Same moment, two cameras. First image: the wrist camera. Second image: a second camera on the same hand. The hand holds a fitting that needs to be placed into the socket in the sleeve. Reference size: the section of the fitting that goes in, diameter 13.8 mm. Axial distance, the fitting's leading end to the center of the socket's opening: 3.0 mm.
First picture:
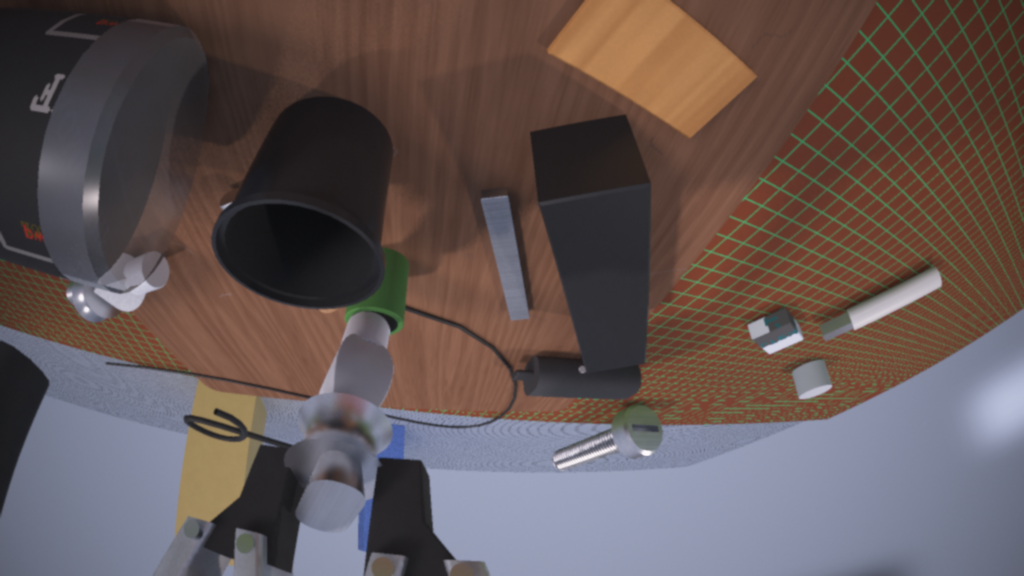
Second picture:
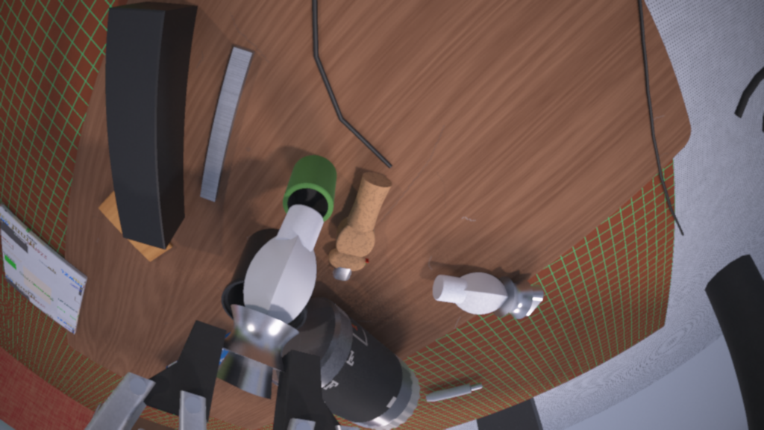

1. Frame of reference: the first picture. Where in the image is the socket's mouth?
(374, 323)
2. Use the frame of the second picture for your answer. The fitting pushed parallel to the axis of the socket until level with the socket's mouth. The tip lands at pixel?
(307, 210)
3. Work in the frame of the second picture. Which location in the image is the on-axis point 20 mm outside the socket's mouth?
(300, 240)
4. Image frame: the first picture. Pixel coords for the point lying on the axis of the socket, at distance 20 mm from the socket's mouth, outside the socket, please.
(367, 381)
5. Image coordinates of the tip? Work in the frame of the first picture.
(368, 328)
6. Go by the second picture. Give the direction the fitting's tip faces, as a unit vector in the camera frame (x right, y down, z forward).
[0.24, -0.82, 0.52]
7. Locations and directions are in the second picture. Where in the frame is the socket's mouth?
(307, 205)
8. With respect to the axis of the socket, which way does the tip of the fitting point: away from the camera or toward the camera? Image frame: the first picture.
Away
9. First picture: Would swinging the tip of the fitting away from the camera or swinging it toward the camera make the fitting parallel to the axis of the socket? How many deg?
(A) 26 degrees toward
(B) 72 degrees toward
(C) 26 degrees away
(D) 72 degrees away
A
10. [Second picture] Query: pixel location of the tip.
(306, 215)
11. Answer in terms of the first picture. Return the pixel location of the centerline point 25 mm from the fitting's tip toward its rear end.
(355, 382)
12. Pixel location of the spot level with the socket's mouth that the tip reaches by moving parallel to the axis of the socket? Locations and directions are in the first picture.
(369, 320)
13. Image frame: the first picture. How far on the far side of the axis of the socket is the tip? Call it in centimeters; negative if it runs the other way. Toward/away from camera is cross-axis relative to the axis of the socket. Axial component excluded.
-0.2
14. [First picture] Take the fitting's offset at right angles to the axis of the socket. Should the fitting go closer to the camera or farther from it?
Farther
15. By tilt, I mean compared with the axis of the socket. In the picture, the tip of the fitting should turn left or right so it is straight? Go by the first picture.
left
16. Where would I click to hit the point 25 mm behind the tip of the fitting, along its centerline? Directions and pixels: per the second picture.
(281, 275)
